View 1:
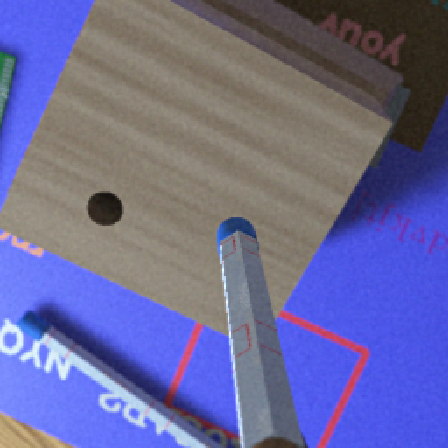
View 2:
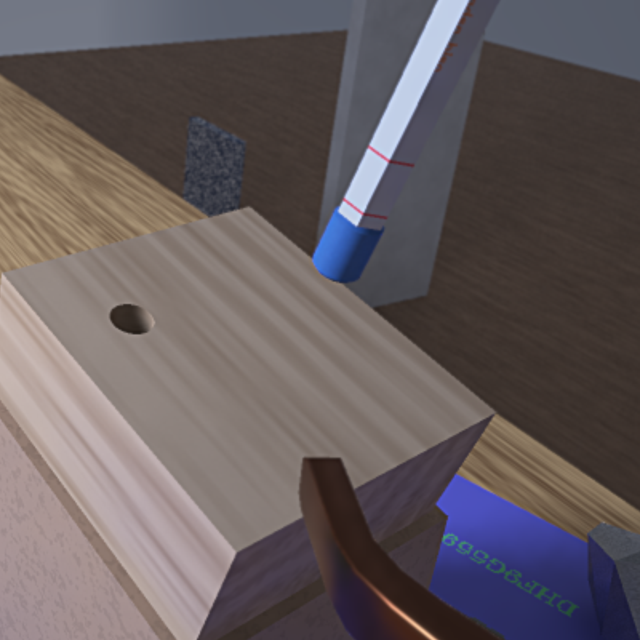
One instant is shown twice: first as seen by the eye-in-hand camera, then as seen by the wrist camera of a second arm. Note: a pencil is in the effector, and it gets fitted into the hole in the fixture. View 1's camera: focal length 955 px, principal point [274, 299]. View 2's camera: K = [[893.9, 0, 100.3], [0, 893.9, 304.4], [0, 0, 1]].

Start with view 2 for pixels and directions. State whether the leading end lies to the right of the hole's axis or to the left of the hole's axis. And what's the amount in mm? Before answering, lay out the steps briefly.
Leading end at [334, 270], hole at [131, 318]
Gap along the axis ≈ 28.9 mm
Pushed straight in, it lands at [286, 382]
Its miss has a component of 166.8 px to the right
Scale that way ≈ 4.88 px/mm
Offset = 166.8 / 4.88 = 34.2 mm
=> right, 34.2 mm

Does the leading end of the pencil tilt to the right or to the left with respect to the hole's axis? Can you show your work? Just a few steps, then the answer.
Leading end at [334, 270]
30 mm back along its center line: [406, 125]
If it were straight, that would be at [396, 125]
The difference has a component of 10.0 px to the right
At about 6.35 px/mm, that's 10.0 / 6.35 = 1.6 mm
Its tail end leans asin(1.6 / 30) = 3° that way, so its leading end points to the left
=> left

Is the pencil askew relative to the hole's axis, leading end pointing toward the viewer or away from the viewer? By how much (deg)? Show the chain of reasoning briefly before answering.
Leading end at [334, 270]
30 mm back along its center line: [406, 125]
If it were straight, that would be at [396, 125]
The difference has a component of 3.2 px away from the viewer
At about 2.61 px/mm, that's 3.2 / 2.61 = 1.2 mm
Its tail end leans asin(1.2 / 30) = 2° that way, so its leading end points toward the viewer
=> toward, 2 degrees

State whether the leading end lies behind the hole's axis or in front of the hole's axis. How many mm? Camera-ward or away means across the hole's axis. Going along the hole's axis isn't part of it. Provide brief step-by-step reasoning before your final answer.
View 2: leading end at [334, 270], hole at [131, 318]
View 1: leading end at [236, 234], hole at [105, 208]
Let g be the gap along the axis, d the offset away from view 2's camera, and s the offset to the right in view 2
s ≈ 34.2 mm
In view 2 it looks 17.7 mm out along the axis: 0.77 g + 0.63 d - 0.08 s = 17.7
In view 1 it looks -6.0 mm out along the axis: 0.33 g - 0.78 d - 0.53 s = -6.0
Solving: g = 29.2 mm, d = -3.2 mm
=> in front, 3.2 mm
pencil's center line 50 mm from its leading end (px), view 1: [248, 310]
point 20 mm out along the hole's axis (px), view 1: [95, 234]
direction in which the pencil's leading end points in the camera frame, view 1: [-0.09, -0.35, 0.93]
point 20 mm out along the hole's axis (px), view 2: [151, 242]
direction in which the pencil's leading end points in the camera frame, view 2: [-0.23, 0.76, 0.61]
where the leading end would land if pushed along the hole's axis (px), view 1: [235, 197]

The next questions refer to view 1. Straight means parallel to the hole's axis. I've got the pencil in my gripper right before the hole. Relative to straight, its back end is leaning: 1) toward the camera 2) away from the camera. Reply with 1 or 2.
1

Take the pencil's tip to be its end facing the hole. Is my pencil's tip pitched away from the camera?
Yes.
